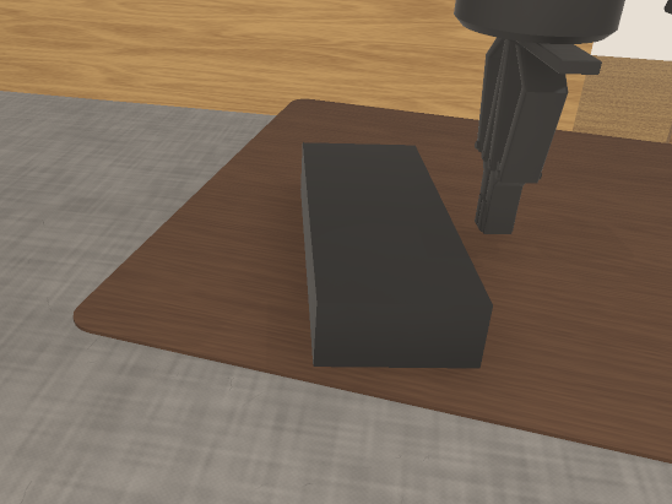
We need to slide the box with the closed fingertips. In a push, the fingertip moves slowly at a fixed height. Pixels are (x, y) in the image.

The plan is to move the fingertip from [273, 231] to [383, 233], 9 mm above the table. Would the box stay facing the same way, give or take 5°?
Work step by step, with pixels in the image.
In the image, it goes mostly right.
The center of mass is at [374, 233]. Projected to the push's height, it's at [373, 247].
The push's line passes above the center of mass.
Pushing right, above the center of mass, turns it clockwise.
Answer: No
